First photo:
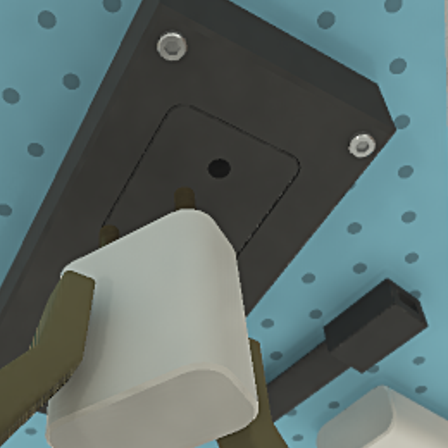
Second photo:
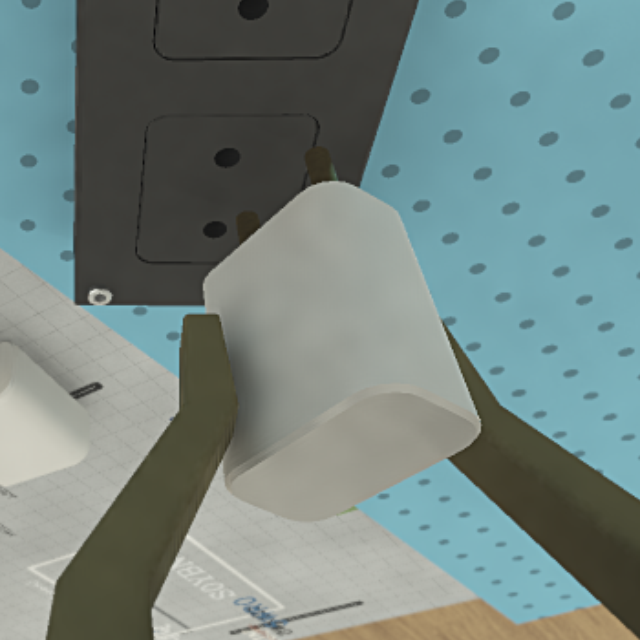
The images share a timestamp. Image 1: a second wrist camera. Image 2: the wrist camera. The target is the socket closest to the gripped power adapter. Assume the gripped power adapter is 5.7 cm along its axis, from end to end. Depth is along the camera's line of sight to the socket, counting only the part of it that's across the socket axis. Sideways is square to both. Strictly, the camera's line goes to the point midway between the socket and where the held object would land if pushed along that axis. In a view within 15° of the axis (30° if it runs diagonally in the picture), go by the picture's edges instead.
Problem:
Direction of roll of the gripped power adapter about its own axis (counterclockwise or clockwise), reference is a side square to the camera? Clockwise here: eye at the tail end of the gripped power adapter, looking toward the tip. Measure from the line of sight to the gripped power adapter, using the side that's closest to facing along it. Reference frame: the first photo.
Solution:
counterclockwise
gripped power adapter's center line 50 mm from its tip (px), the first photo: [151, 393]
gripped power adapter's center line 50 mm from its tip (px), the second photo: [334, 417]
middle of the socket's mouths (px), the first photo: [197, 201]
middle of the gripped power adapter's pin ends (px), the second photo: [280, 186]
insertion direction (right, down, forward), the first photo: [-0.04, -0.68, 0.73]
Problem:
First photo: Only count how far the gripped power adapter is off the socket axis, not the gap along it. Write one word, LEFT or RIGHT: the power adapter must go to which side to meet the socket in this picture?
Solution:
RIGHT
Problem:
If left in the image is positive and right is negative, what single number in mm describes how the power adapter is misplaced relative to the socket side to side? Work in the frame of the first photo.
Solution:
+11.2 mm
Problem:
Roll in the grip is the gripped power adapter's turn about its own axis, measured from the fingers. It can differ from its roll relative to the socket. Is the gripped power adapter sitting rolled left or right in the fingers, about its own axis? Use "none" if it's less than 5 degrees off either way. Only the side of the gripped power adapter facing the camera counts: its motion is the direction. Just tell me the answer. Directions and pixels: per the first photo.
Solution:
right
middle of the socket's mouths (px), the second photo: [220, 195]
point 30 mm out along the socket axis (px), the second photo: [247, 313]
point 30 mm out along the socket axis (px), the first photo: [201, 292]
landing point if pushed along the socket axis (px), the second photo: [276, 173]
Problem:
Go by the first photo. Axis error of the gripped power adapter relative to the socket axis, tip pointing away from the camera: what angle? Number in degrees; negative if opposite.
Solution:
-1
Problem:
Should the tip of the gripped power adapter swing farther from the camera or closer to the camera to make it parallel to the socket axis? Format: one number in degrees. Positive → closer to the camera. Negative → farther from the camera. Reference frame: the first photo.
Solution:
-1
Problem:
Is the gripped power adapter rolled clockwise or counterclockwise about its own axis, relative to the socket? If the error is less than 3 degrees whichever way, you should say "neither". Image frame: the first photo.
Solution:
clockwise
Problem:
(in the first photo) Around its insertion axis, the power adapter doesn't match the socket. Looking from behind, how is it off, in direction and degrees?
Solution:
Clockwise by 32°
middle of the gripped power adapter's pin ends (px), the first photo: [146, 212]
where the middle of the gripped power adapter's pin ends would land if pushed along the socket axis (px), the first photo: [146, 202]
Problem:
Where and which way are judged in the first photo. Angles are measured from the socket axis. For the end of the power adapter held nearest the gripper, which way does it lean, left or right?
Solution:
right
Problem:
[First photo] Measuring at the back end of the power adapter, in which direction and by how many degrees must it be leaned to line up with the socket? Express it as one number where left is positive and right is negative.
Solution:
+3°
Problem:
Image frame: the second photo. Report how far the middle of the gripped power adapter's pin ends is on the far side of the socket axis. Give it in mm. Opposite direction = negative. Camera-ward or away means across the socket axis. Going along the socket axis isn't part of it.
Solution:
-2.0
